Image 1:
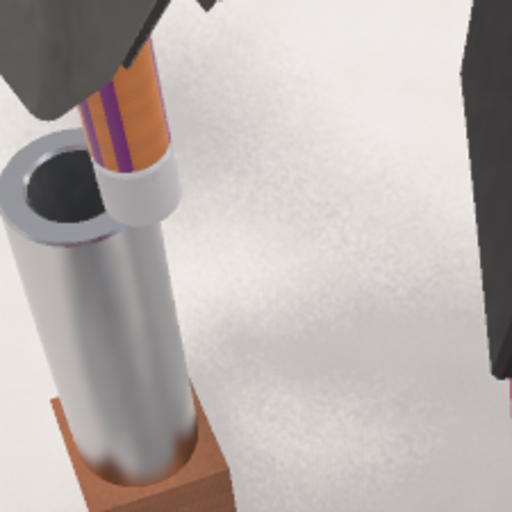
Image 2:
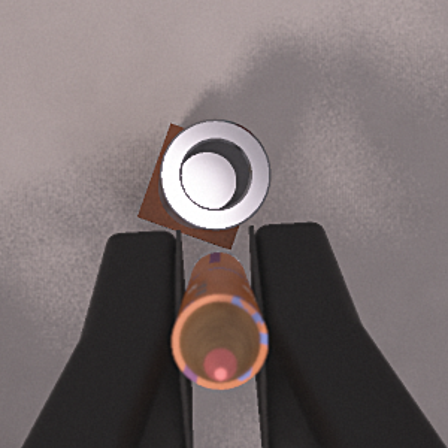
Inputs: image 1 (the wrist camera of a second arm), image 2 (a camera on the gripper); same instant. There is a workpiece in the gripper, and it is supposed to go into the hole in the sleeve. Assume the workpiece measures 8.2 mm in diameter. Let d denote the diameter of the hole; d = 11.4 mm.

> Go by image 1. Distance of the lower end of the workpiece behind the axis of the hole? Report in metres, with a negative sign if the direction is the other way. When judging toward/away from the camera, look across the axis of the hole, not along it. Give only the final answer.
-0.0147
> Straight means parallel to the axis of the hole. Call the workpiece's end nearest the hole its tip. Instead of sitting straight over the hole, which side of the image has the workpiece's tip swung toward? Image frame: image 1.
Right
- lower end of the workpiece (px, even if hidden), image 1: [143, 200]
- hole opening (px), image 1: [73, 183]
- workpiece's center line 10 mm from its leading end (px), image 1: [129, 139]
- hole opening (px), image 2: [215, 174]
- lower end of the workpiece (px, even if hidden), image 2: [218, 275]
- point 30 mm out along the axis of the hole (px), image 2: [227, 165]
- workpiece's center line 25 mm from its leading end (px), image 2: [218, 288]
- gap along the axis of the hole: 0.0115 m
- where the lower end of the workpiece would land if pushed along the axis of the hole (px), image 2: [214, 272]
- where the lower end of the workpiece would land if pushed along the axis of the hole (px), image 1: [156, 266]
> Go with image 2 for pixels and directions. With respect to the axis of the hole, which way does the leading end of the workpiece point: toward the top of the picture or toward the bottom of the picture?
up
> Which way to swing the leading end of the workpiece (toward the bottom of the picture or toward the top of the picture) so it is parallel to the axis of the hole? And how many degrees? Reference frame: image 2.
down, 1.5 degrees
